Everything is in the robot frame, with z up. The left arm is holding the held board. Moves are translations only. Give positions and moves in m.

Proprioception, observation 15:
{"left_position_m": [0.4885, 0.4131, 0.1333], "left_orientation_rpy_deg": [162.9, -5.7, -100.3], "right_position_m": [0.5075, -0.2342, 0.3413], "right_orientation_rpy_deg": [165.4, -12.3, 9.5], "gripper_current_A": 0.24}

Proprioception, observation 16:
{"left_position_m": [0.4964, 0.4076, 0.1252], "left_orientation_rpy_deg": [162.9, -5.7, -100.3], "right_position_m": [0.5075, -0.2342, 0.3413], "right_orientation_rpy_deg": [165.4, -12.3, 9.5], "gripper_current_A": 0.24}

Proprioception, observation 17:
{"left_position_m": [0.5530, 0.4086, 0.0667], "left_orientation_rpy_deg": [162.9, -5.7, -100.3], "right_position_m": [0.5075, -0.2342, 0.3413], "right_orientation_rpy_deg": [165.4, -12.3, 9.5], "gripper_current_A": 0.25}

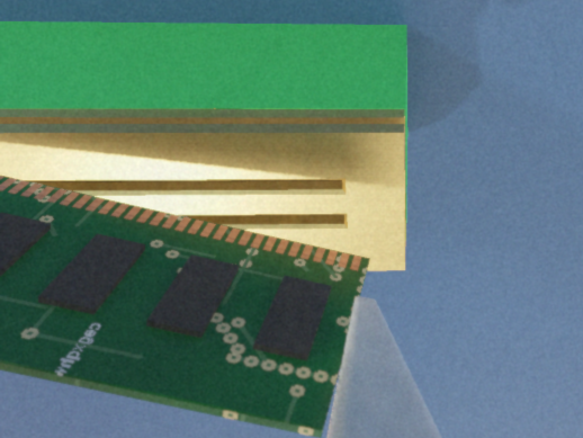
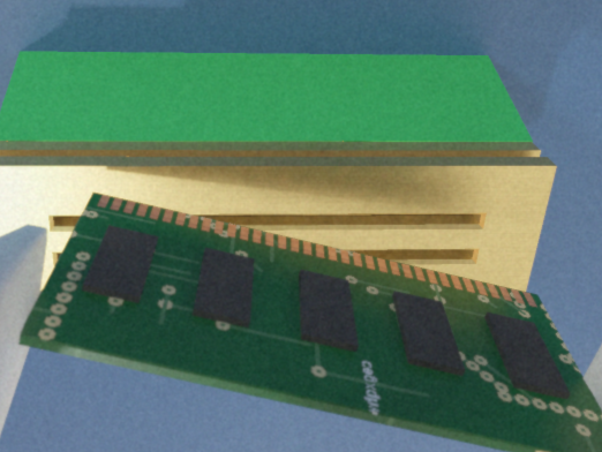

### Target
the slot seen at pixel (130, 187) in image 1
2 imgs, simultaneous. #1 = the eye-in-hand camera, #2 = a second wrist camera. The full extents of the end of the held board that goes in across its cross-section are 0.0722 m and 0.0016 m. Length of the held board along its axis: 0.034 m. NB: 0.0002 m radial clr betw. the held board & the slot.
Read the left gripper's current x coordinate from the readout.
0.5530
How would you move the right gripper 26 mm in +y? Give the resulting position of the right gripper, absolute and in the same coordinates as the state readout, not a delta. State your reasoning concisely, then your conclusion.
Now at [0.5075, -0.2342, 0.3413]
Move by [0.0000, 0.0260, 0.0000]
x: 0.5075 + 0.0000 = 0.5075
y: -0.2342 + 0.0260 = -0.2082
z: 0.3413 + 0.0000 = 0.3413
Answer: [0.5075, -0.2082, 0.3413]
